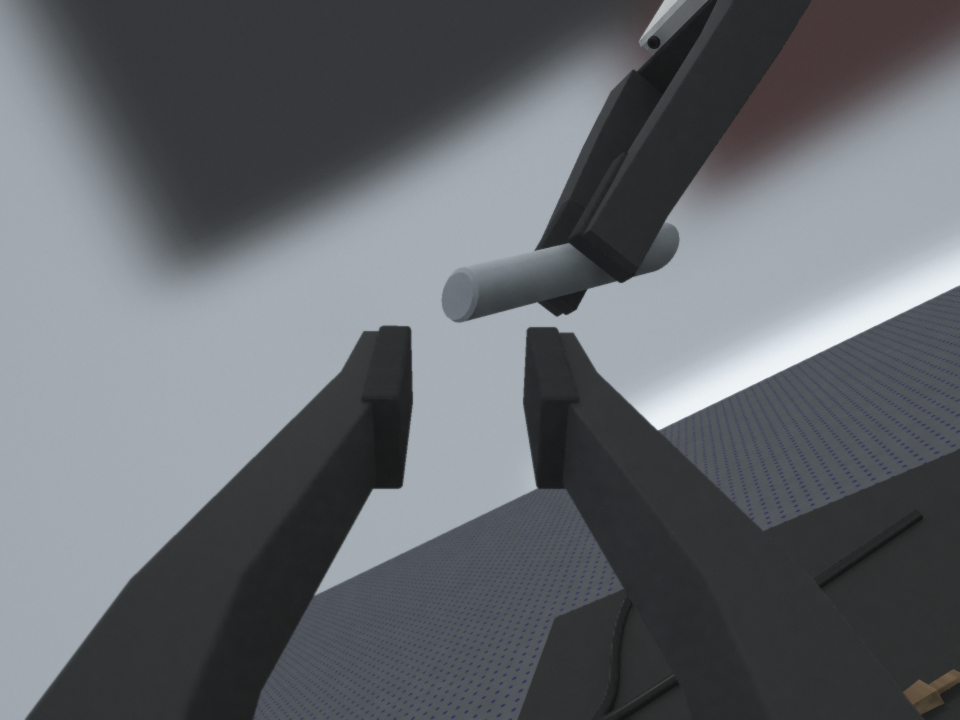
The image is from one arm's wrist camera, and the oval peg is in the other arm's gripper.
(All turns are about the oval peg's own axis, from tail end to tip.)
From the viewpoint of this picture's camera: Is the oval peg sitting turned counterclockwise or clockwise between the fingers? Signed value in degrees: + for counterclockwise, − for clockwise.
3

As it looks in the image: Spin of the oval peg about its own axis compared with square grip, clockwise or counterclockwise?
Counterclockwise
